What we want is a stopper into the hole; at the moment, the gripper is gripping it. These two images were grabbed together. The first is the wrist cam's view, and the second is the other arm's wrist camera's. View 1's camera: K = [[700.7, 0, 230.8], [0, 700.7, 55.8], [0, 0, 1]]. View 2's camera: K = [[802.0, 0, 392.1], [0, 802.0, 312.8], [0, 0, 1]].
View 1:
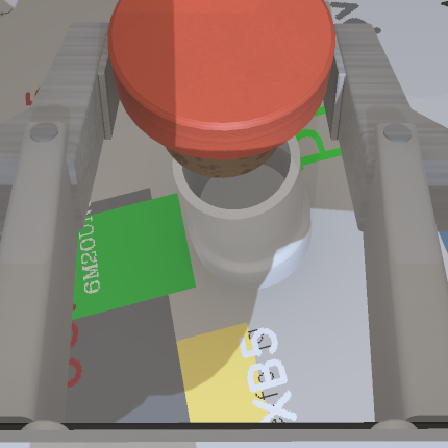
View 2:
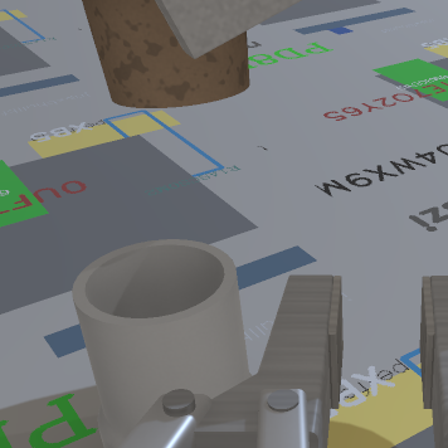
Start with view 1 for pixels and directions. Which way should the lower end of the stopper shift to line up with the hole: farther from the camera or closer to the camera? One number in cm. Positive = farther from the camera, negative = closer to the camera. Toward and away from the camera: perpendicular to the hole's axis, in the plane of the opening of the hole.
1.32

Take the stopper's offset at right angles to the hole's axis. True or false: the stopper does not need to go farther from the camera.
False

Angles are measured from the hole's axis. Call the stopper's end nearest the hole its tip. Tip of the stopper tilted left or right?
Left

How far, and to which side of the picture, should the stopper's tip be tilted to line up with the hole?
7° to the right

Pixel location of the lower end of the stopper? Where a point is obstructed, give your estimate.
(221, 121)

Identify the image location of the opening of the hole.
(235, 158)

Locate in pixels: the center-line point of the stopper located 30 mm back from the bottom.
(221, 47)

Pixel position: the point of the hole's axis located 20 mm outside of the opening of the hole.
(228, 125)

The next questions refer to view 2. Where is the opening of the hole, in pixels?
(155, 279)

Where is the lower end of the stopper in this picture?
(181, 90)

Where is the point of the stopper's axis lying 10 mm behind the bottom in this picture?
(173, 43)

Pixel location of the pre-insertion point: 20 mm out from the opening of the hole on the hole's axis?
(141, 206)

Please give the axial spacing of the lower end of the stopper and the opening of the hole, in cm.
4.51 cm

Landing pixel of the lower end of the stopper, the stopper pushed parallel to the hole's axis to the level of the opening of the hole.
(207, 265)

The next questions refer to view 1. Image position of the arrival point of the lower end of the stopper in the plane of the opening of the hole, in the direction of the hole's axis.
(239, 198)
